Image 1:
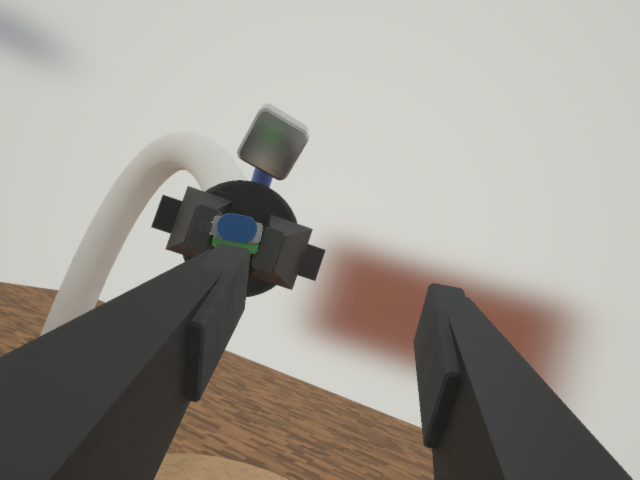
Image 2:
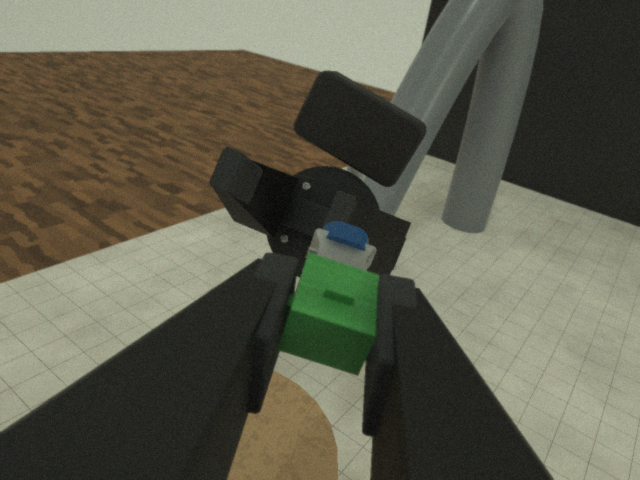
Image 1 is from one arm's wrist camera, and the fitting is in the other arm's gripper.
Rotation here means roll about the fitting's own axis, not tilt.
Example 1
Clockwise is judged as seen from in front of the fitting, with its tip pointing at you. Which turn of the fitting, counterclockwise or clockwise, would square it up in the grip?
clockwise
